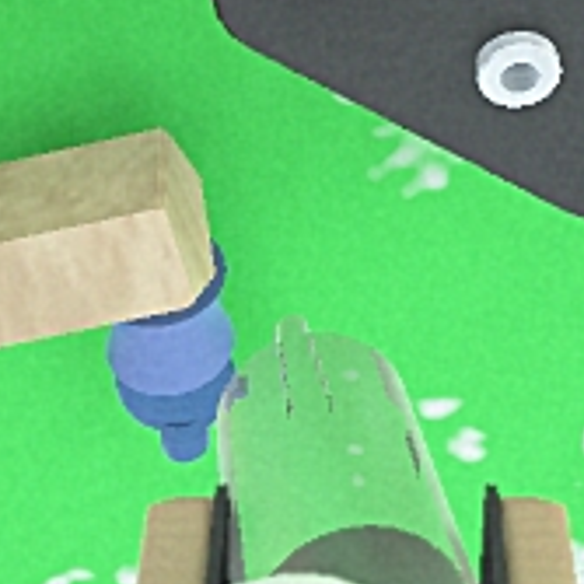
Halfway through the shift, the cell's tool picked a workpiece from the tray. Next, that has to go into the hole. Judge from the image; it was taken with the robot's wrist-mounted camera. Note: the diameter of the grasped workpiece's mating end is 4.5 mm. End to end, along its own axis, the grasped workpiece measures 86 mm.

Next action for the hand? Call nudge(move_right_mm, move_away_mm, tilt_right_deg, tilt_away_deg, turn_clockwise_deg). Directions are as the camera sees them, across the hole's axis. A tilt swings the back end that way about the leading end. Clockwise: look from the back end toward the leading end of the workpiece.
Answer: nudge(29.4, -8.2, -8, 26, 0)
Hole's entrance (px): [519, 77]
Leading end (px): [291, 329]
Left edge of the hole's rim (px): [499, 80]
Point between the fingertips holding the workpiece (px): [356, 529]
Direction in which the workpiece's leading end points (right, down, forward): [-0.14, -0.19, 0.97]
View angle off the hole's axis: 42.6°
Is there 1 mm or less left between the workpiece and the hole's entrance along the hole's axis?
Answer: No
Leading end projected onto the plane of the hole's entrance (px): [287, 152]
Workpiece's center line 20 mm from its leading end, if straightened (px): [295, 490]
